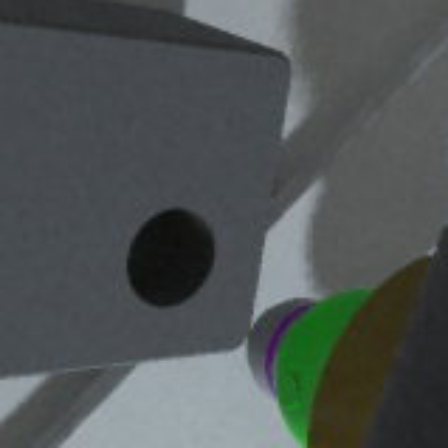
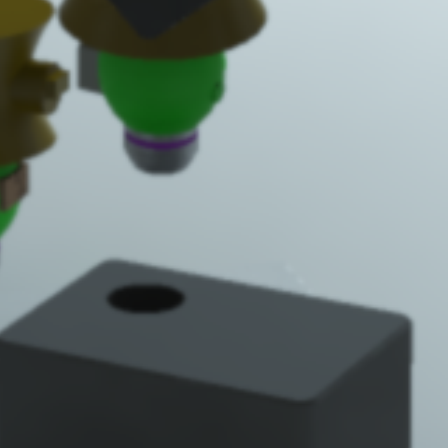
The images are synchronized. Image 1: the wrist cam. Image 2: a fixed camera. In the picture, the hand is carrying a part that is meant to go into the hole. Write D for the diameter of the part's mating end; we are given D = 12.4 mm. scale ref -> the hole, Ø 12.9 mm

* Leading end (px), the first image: [281, 343]
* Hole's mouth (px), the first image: [172, 258]
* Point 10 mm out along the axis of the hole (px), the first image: [222, 284]
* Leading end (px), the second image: [161, 161]
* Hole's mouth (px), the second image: [145, 298]
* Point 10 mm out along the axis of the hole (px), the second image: [145, 242]
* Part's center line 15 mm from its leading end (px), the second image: [161, 80]
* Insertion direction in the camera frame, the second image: [0.01, 0.95, 0.31]
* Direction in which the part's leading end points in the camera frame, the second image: [-0.01, 0.90, 0.43]
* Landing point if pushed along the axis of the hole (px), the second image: [162, 295]
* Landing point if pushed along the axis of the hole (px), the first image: [158, 276]
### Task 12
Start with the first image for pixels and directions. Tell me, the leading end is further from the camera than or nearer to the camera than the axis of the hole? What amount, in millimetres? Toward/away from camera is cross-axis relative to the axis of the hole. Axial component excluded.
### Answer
Nearer, 0.7 mm
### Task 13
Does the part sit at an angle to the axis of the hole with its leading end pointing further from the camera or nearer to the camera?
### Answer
Further
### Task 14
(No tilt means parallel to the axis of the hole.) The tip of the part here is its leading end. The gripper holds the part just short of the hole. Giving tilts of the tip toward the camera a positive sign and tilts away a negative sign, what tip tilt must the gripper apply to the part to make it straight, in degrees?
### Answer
+7°
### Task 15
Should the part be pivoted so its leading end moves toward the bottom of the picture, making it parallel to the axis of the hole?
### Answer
No
